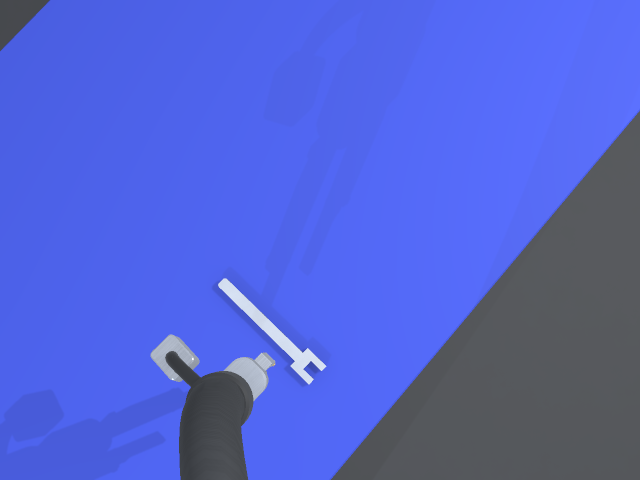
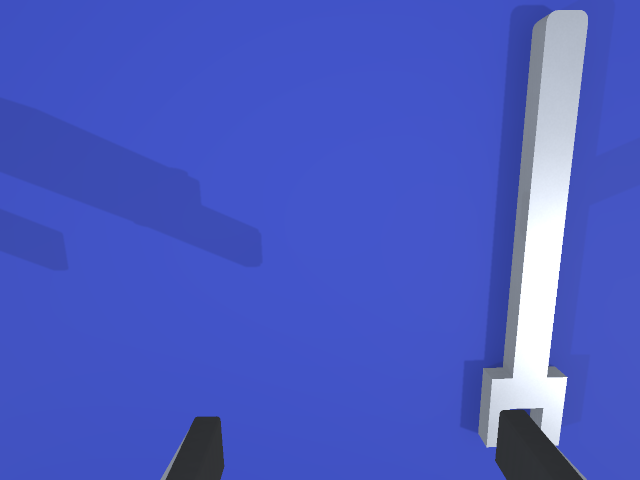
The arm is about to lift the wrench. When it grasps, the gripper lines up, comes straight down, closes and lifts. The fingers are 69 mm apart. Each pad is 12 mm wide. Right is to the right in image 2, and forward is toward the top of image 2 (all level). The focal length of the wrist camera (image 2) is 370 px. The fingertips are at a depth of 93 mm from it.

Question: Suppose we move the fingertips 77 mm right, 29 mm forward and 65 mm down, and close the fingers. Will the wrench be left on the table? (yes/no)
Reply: no

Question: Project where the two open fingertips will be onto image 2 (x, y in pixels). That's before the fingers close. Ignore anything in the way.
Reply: [446, 261] and [613, 258]

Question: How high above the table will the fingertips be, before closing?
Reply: 3 mm
